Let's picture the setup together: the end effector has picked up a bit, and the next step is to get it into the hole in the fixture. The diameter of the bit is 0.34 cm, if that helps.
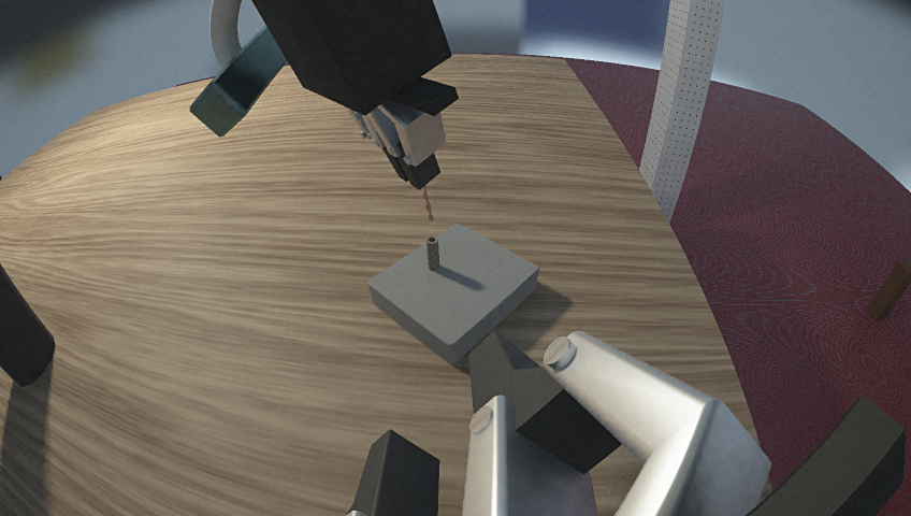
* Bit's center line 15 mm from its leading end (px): (426, 200)
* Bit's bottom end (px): (431, 220)
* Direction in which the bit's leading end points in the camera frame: [0.12, 0.70, 0.70]
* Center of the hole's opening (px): (432, 239)
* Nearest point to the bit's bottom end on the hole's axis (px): (430, 215)
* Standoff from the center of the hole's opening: 1.86 cm
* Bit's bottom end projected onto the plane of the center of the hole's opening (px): (432, 243)
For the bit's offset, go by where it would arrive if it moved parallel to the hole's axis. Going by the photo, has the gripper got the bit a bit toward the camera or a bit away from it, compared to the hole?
A bit toward the camera, 4.5 mm.
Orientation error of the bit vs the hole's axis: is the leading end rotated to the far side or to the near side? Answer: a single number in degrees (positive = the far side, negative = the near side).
4
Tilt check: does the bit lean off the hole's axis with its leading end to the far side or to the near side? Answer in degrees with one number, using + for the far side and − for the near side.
4
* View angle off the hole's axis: 52°
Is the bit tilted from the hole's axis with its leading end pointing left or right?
Right
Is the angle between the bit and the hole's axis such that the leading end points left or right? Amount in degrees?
7° right
